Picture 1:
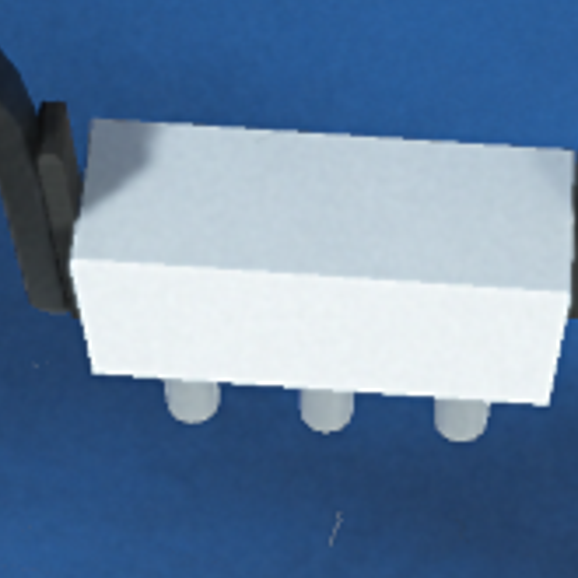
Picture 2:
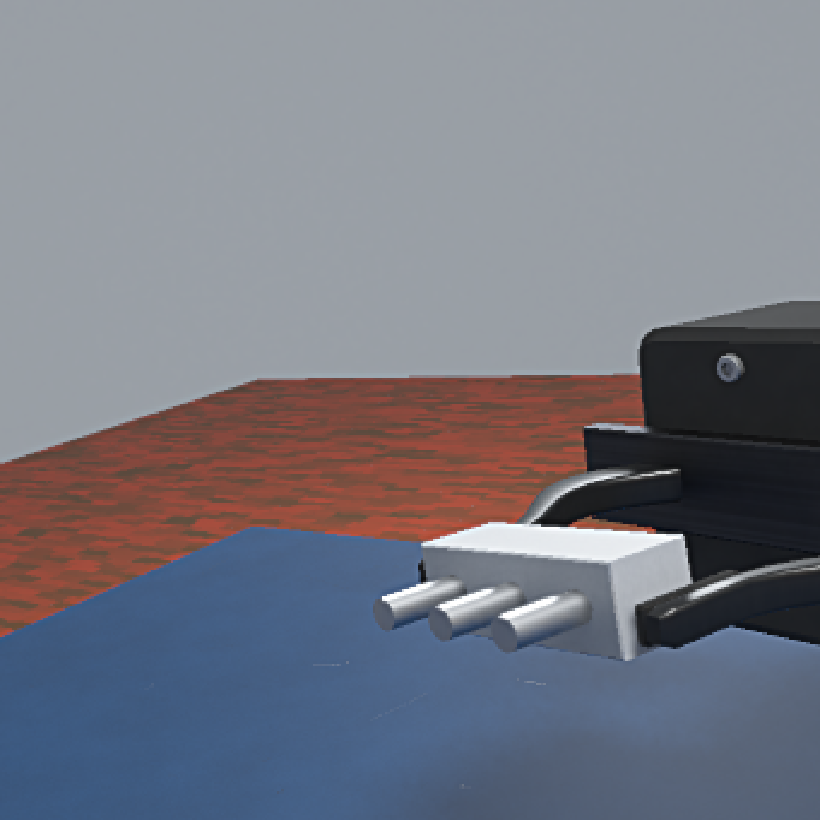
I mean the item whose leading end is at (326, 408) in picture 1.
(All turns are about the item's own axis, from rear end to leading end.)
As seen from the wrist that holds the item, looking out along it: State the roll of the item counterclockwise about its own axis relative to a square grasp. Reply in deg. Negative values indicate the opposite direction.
-5
